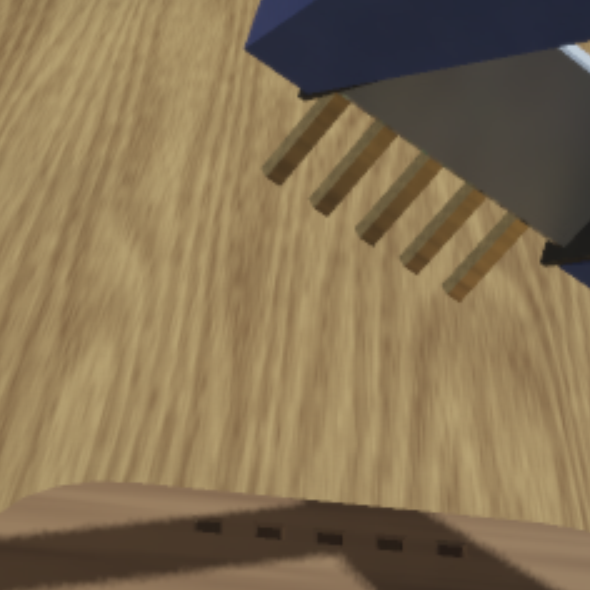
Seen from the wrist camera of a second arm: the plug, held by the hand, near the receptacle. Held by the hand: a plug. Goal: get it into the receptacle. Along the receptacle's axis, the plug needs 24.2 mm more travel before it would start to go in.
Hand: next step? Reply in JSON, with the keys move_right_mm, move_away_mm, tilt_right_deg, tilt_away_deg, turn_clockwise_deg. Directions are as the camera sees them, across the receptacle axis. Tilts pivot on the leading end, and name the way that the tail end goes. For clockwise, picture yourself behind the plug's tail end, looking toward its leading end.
{"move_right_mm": 0.6, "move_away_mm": -5.8, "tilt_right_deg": -33, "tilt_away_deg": -5, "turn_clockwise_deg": 20}
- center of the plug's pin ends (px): (363, 237)
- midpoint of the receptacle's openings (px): (330, 536)
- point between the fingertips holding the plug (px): (447, 119)
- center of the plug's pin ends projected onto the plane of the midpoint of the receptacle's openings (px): (327, 503)
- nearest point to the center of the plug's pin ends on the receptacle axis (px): (367, 264)
